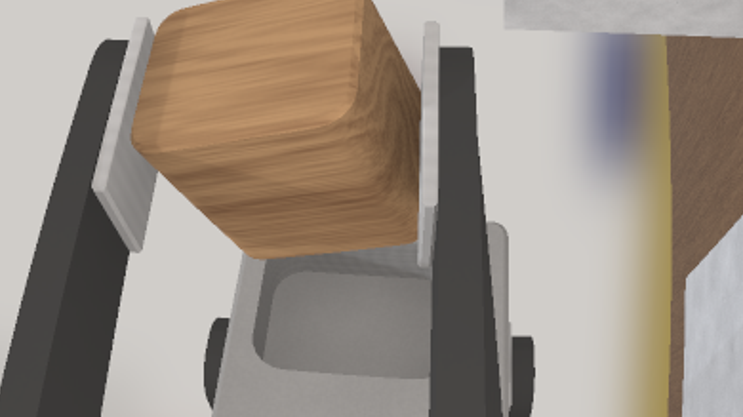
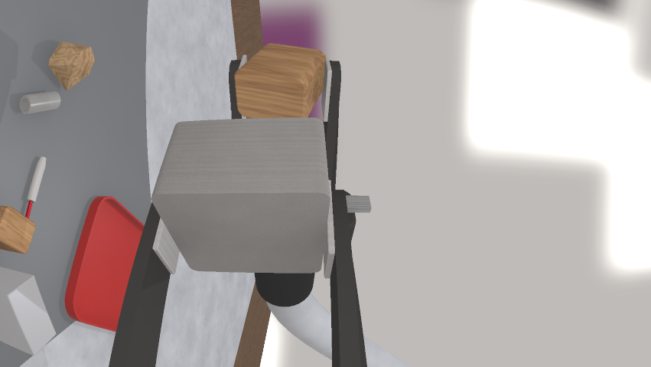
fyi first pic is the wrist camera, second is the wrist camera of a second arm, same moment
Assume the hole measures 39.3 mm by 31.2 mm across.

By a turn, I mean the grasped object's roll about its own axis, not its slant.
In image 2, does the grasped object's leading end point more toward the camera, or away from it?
toward
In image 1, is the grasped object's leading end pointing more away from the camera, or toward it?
away
